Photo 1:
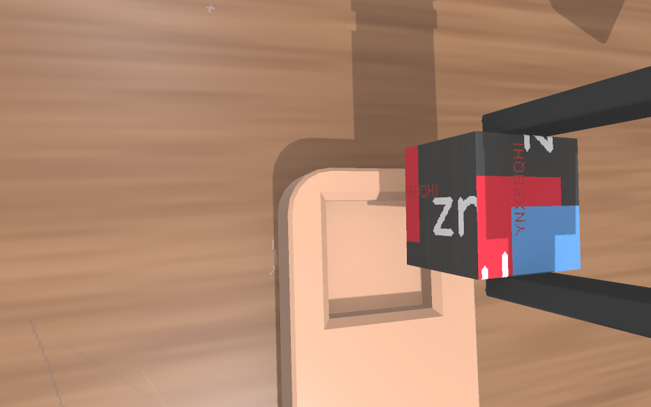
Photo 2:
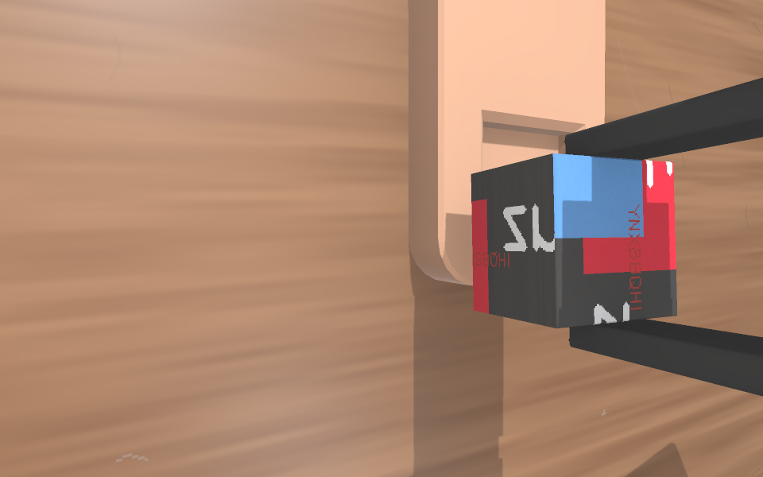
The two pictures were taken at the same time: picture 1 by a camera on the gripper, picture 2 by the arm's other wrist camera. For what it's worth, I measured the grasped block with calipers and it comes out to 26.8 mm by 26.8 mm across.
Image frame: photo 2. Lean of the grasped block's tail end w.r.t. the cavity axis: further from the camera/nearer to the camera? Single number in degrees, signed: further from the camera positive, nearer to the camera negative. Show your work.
If it were straight, the grasped block would be seen about 44° from end-on
It's seen about 40° from end-on
Its tail end leans 44 - 40 = 4° nearer to the camera, so its leading end points further from the camera
Answer: -4

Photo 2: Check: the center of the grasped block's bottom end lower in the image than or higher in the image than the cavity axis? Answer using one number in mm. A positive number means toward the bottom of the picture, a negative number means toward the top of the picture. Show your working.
Leading end at (526, 241), cavity at (536, 187)
Gap along the axis ≈ 10.5 mm
Pushed straight in, it lands at (492, 240)
Its miss has a component of 50.6 px toward the bottom of the picture
Scale that way ≈ 4.29 px/mm
Offset = 50.6 / 4.29 = 11.8 mm
Answer: 11.8

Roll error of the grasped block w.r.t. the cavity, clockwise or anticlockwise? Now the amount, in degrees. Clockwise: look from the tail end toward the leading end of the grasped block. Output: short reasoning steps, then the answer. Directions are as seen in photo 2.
Across its leading end, its midline runs from (525, 176) to (527, 305)
Matched to the cavity, that would run from (525, 176) to (527, 305)
So it's rolled about 0°
Answer: 0 degrees

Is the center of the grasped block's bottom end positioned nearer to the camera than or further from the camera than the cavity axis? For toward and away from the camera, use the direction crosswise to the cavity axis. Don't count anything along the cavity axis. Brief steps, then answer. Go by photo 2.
Photo 2: leading end at (526, 241), cavity at (536, 187)
Photo 1: leading end at (451, 205), cavity at (384, 256)
Let g be the gap along the axis, d the offset away from photo 2's camera, and s the offset downward in photo 2
s ≈ 11.8 mm
In photo 2 it looks -2.9 mm out along the axis: 0.71 g + 0.7 d - 0.05 s = -2.9
In photo 1 it looks 14.2 mm out along the axis: 0.45 g - 0.87 d - 0.22 s = 14.2
Solving: g = 10.5 mm, d = -13.9 mm
Answer: Nearer

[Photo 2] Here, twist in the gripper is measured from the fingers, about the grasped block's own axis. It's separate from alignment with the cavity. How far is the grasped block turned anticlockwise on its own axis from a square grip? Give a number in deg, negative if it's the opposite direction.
0

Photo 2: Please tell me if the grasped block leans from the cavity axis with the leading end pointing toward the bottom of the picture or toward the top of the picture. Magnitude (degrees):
Down, 2 degrees

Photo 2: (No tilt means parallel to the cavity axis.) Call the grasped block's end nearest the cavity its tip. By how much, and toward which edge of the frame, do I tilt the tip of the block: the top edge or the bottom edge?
2° toward the top edge
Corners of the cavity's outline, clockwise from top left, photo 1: (328, 199), (432, 198), (436, 309), (331, 320)
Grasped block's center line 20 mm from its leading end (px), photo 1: (519, 204)
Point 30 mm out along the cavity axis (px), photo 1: (456, 268)
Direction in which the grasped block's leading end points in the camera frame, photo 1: [-0.38, 0.02, 0.92]
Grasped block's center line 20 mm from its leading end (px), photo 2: (605, 239)
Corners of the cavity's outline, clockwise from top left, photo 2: (488, 119), (580, 131), (579, 247), (488, 250)
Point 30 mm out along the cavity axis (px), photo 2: (658, 174)
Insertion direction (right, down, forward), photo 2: [-0.46, -0.01, 0.89]
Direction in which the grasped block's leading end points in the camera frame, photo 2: [-0.38, 0.02, 0.92]
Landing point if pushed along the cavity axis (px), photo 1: (428, 207)

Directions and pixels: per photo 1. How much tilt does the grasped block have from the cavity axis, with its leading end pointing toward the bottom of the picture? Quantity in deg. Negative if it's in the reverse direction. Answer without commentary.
-2

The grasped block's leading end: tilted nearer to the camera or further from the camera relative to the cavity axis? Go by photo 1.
Nearer

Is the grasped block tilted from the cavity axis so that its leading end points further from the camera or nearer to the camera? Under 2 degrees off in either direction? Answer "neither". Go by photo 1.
Nearer
